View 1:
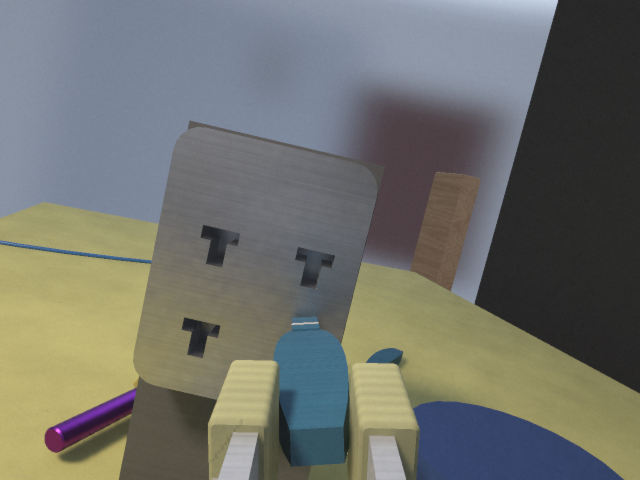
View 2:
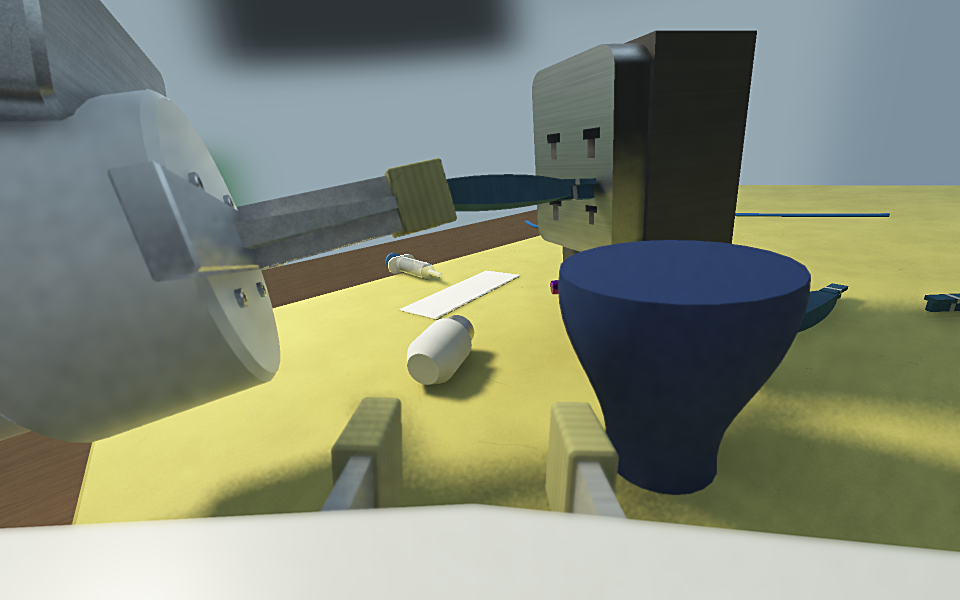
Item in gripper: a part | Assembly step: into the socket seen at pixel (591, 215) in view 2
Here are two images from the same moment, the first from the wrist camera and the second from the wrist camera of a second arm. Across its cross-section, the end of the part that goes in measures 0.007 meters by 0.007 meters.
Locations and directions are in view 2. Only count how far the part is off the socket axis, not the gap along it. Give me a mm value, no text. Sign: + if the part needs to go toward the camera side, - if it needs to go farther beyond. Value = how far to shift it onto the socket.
-3
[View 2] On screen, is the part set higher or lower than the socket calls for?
higher
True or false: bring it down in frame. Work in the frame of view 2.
True
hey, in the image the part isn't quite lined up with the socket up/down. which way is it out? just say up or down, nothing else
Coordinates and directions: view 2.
up
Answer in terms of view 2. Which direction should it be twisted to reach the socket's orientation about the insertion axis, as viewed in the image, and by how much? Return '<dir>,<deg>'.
clockwise,15
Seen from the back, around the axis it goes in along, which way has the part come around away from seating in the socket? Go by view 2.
Counterclockwise
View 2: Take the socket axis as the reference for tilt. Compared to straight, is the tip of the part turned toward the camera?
No
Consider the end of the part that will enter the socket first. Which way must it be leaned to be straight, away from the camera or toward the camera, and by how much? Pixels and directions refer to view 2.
Toward the camera, 4°
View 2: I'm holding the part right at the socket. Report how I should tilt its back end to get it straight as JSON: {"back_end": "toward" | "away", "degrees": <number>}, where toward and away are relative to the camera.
{"back_end": "away", "degrees": 4}
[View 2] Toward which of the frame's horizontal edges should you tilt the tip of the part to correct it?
Toward the top edge
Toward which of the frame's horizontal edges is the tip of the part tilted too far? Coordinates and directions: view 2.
Toward the bottom edge
